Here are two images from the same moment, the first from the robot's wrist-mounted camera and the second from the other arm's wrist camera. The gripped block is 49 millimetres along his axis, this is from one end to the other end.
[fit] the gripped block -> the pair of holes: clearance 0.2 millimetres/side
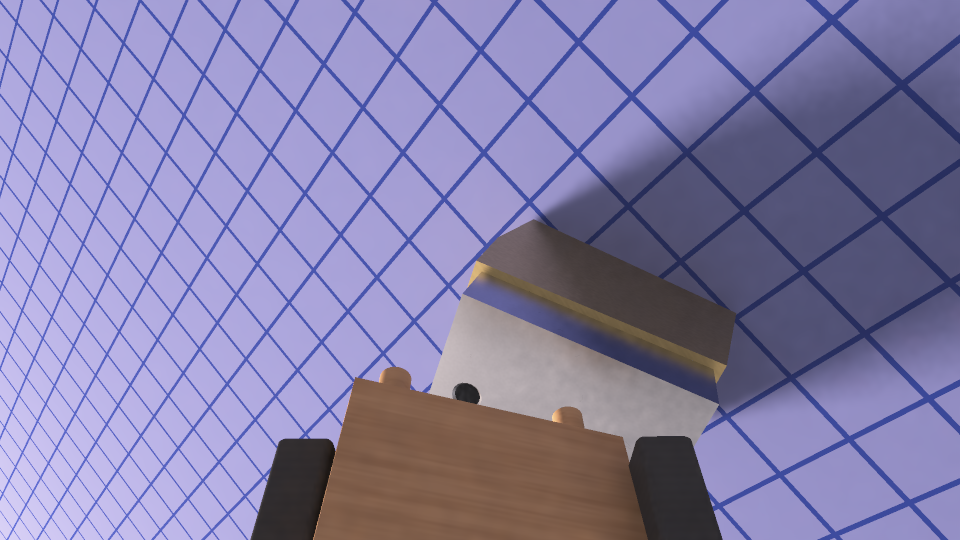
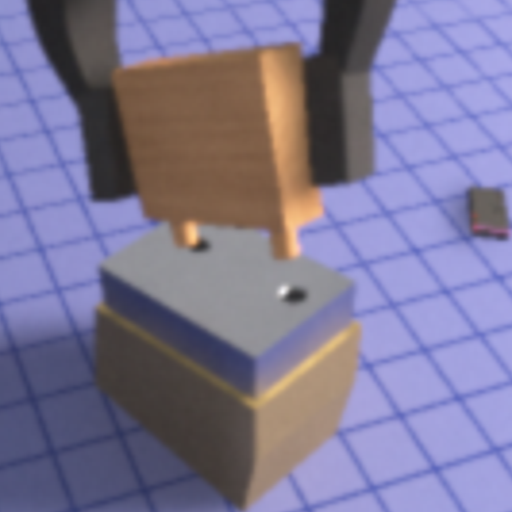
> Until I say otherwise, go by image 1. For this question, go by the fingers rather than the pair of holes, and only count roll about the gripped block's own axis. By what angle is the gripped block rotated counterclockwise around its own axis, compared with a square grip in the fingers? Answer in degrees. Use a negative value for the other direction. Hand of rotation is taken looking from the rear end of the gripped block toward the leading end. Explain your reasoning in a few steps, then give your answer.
Across its leading end, its midline runs from [381, 373] to [580, 418]
Square in the fingers, that would run from [379, 396] to [587, 395]
So it's rolled about 18° clockwise
Answer: -18

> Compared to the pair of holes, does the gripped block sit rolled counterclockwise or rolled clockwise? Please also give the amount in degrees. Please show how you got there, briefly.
Across its leading end, its midline runs from [381, 373] to [580, 418]
Matched to the pair of holes, that would run from [380, 374] to [580, 416]
So it's rolled about 1° clockwise
Answer: 1 degree clockwise

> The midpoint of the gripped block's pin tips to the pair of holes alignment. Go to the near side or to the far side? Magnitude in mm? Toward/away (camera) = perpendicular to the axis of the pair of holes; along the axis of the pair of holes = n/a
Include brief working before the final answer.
Image 1: leading end at [483, 396], pair of holes at [533, 427]
Image 2: leading end at [232, 250], pair of holes at [244, 268]
Let g be the gap along the axis, d the offset away from image 1's camera, and s the offset to the right in image 1
s ≈ -13.5 mm
In image 1 it looks -2.1 mm out along the axis: 0.59 g + 0.8 d + 0.06 s = -2.1
In image 2 it looks -3.1 mm across the axis (right is positive): 0.68 d - 0.73 s = -3.1
Solving: g = 23.6 mm, d = -19.1 mm
Answer: 19.1 mm to the far side

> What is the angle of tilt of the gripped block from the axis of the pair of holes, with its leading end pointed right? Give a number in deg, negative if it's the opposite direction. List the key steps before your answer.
Leading end at [483, 396]
30 mm back along its center line: [484, 524]
If it were straight, that would be at [433, 490]
The difference has a component of 60.8 px right
At about 6.0 px/mm, that's 60.8 / 6.0 = 10.1 mm
Its rear end leans asin(10.1 / 30) = 20° that way, so its leading end points left
Answer: -20

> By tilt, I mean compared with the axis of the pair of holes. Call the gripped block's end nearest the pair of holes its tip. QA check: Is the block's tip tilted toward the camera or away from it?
The tip is tilted 8° toward the camera.

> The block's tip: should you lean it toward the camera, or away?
away

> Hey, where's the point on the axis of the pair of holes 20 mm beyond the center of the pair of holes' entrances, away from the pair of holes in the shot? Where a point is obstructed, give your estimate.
[515, 477]

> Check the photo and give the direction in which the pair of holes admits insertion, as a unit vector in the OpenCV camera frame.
[0.29, -0.32, 0.90]

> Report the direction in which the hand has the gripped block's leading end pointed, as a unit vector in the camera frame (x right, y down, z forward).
[0.01, -0.54, 0.84]

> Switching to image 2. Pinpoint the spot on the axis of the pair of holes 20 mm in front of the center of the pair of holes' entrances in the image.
[244, 212]

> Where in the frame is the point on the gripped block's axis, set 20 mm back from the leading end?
[219, 176]

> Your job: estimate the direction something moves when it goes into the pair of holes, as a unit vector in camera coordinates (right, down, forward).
[0.08, 0.67, 0.74]

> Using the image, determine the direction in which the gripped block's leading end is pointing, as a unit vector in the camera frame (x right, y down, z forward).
[0.22, 0.87, 0.45]

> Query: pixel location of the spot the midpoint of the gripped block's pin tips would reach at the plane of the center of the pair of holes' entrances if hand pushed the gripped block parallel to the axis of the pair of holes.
[233, 318]

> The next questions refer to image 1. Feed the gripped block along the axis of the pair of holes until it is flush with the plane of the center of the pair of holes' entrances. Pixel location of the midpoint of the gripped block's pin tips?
[509, 346]

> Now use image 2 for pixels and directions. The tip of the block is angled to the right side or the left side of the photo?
It is angled to the right side.

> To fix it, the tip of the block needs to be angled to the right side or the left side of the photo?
It needs to be angled to the left side.
